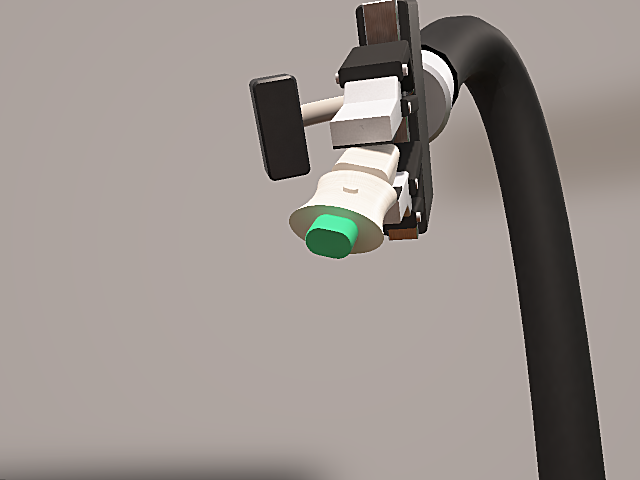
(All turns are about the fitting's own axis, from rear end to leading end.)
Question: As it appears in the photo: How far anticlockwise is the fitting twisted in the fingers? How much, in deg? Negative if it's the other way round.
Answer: -16

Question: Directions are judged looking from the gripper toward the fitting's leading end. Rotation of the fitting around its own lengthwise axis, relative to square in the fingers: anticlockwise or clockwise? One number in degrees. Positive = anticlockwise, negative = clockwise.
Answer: +16
